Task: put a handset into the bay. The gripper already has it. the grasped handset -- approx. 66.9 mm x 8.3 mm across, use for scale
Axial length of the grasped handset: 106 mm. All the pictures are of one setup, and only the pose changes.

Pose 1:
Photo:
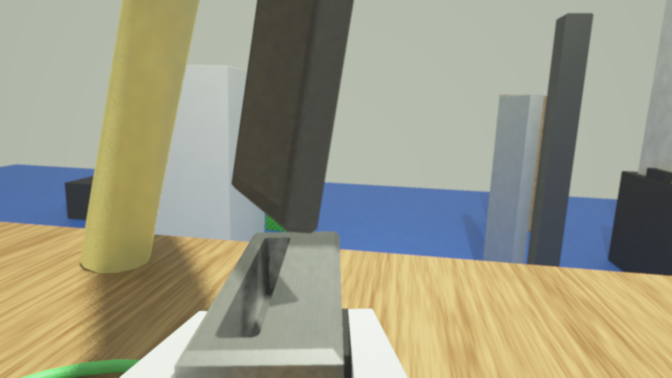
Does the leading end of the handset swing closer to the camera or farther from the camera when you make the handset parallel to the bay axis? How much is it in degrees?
3.6° farther

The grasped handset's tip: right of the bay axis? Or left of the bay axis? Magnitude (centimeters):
0.2 cm right

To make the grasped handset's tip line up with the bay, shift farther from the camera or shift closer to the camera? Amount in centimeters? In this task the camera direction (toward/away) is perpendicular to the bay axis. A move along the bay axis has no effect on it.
1.0 cm closer

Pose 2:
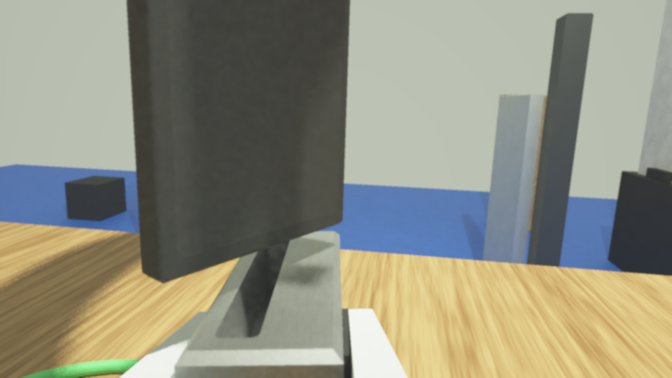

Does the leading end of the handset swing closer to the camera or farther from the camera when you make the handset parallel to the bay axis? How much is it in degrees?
0.5° closer

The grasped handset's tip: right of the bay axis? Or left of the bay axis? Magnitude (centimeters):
0.0 cm

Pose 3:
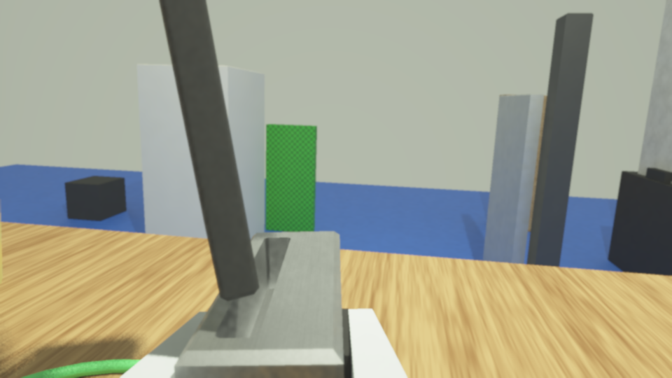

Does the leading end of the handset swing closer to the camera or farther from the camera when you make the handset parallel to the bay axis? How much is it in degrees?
2.6° farther

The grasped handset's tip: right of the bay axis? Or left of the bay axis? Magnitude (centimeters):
0.9 cm left

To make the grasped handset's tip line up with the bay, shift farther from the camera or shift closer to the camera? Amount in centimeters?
0.2 cm closer

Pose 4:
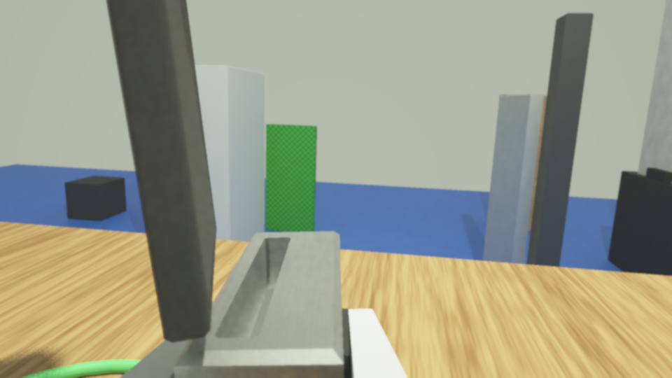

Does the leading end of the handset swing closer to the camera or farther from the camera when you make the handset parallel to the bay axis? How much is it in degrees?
1.1° closer

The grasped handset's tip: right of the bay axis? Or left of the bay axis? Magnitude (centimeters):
1.7 cm left

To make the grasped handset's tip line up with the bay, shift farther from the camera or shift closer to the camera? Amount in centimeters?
0.8 cm farther

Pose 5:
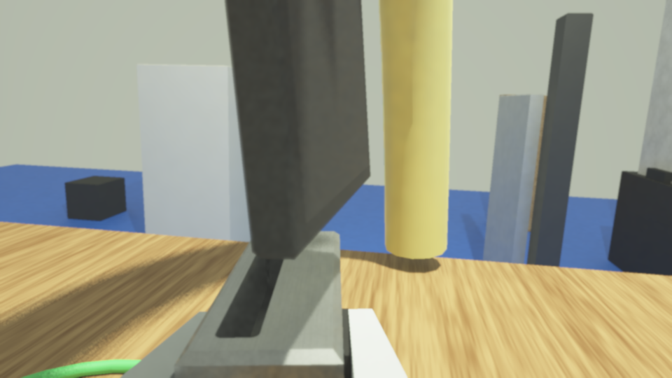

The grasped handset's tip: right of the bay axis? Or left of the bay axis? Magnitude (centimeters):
1.7 cm right

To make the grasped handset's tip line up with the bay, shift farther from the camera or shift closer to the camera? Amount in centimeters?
2.1 cm farther

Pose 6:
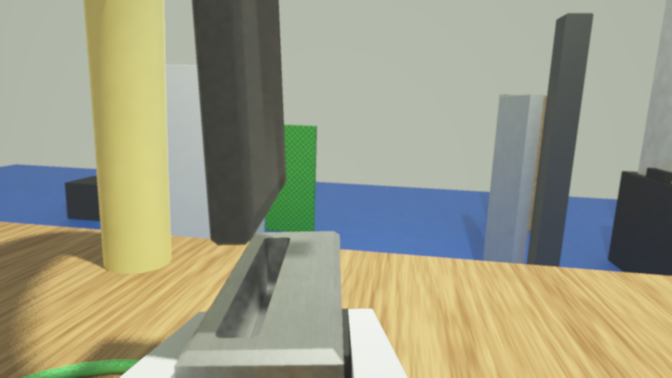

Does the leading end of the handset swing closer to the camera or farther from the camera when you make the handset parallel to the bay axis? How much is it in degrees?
0.0°

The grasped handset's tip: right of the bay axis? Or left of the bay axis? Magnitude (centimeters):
0.0 cm

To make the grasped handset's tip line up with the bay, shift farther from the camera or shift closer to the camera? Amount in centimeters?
0.0 cm

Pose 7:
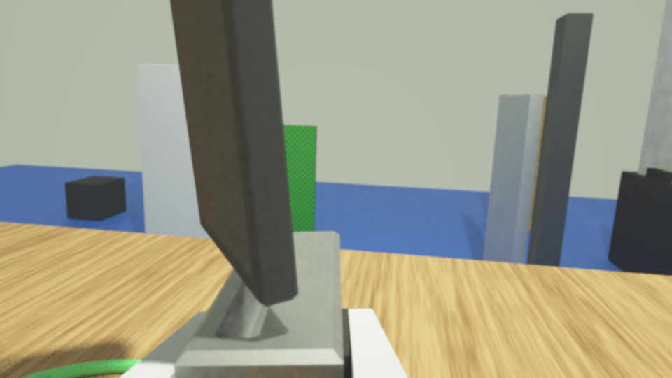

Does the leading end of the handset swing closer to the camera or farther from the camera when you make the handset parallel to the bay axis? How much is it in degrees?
0.9° closer

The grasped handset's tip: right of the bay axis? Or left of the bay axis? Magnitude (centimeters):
0.6 cm left

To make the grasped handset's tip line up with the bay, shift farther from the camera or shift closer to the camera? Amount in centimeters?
0.4 cm farther

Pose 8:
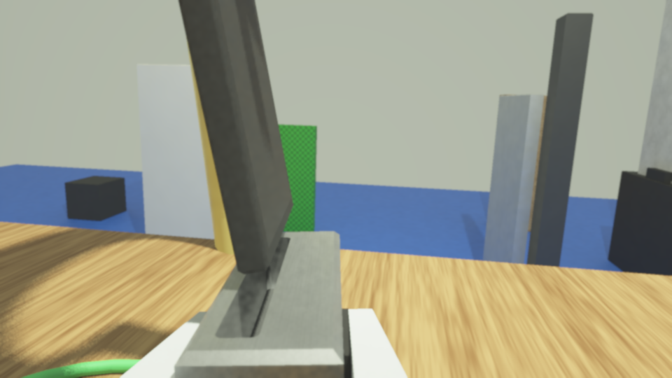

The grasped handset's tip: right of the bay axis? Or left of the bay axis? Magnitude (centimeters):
0.4 cm right

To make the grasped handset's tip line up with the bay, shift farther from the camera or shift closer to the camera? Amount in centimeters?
2.2 cm closer
